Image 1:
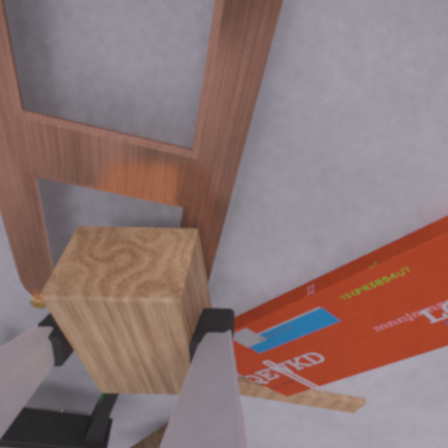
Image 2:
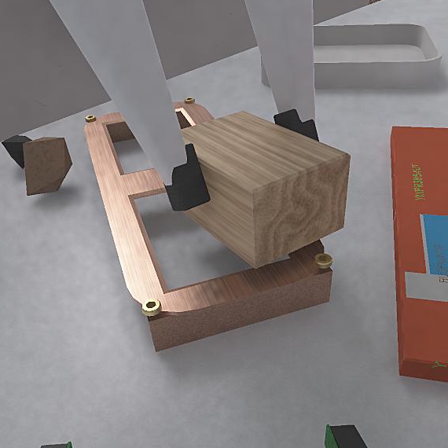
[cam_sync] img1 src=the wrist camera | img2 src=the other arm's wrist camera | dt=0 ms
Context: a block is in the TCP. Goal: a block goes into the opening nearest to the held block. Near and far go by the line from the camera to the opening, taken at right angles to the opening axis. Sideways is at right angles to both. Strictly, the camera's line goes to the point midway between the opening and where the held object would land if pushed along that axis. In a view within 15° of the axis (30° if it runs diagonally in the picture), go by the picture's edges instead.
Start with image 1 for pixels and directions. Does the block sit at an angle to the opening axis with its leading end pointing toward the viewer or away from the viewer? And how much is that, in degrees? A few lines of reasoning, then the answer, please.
If it were straight, the block would be seen about 57° from end-on
It's seen about 55° from end-on
Its tail end leans 57 - 55 = 2° toward the viewer, so its leading end points away from the viewer
Final answer: 2° away
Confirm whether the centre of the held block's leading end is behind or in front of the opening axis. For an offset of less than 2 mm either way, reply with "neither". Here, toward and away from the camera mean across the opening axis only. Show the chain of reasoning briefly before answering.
Image 1: leading end at [156, 282], opening at [111, 257]
Image 2: leading end at [250, 215], opening at [203, 223]
Let g be the gap along the axis, d the offset away from image 1's camera, and s the offset to the right in image 1
s ≈ 17.5 mm
In image 1 it looks 3.5 mm out along the axis: 0.83 g + 0.56 d - 0.04 s = 3.5
In image 2 it looks 1.0 mm out along the axis: 0.84 g - 0.55 d + 0.04 s = 1.0
Solving: g = 2.7 mm, d = 3.5 mm
Final answer: behind
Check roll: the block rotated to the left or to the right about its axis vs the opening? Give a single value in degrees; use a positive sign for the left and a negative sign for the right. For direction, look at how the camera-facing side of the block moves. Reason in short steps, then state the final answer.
Across its leading end, its midline runs from [106, 280] to [206, 283]
Matched to the opening, that would run from [104, 272] to [205, 290]
So it's rolled about 15° to the left
Final answer: +15
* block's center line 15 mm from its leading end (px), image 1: [145, 317]
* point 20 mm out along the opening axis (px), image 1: [90, 307]
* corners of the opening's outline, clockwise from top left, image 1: [33, 178], [182, 209], [166, 313], [56, 294]
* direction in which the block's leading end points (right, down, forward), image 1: [0.02, -0.66, 0.75]
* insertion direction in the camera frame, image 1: [0.03, -0.69, 0.72]
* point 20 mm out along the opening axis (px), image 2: [198, 175]
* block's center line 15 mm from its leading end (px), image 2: [248, 179]
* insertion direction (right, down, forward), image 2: [0.06, 0.75, 0.65]
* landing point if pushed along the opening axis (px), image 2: [250, 221]
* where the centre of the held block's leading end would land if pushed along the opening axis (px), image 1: [158, 276]
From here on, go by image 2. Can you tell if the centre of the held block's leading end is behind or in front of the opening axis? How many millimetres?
1.2 mm in front
